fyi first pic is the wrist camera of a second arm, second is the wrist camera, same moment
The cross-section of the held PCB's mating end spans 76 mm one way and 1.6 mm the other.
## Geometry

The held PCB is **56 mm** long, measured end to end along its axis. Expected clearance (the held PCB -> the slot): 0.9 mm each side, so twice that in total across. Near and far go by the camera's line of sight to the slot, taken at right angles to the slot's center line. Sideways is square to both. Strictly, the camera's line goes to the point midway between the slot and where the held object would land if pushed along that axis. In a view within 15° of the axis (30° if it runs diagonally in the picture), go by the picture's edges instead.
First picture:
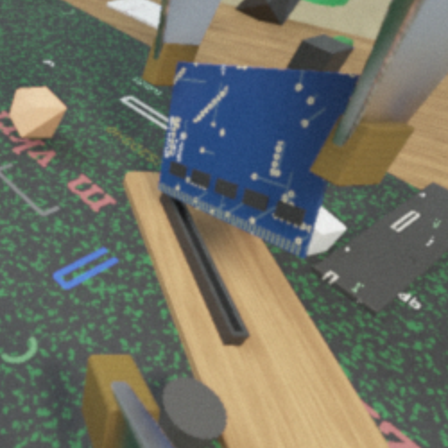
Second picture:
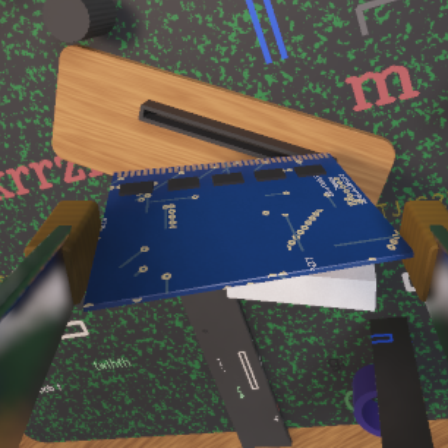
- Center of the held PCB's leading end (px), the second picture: (228, 163)
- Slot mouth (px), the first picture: (201, 251)
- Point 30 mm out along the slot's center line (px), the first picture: (235, 196)
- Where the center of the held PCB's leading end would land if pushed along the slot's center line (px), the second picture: (239, 143)
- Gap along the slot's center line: 17.5 mm
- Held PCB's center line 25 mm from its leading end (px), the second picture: (240, 203)
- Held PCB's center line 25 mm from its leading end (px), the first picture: (231, 155)
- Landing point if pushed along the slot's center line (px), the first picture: (199, 248)
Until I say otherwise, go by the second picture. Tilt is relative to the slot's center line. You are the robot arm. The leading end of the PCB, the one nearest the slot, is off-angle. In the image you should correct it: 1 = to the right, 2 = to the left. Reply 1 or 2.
1
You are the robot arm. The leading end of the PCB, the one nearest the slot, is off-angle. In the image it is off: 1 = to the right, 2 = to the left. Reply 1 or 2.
2
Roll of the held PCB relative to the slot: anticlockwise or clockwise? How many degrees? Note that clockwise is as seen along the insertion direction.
Anticlockwise, 13°
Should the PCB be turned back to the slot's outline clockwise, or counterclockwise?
clockwise
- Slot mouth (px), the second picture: (235, 142)
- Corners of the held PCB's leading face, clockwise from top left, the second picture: (119, 171), (324, 152), (324, 156), (119, 175)
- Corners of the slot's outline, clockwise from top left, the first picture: (168, 190), (175, 190), (244, 331), (234, 331)
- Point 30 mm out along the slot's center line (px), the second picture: (213, 179)
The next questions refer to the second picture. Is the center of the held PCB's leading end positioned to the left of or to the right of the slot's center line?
Right
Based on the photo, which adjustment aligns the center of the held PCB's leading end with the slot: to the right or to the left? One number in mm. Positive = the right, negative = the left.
-1.7
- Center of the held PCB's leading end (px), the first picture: (218, 217)
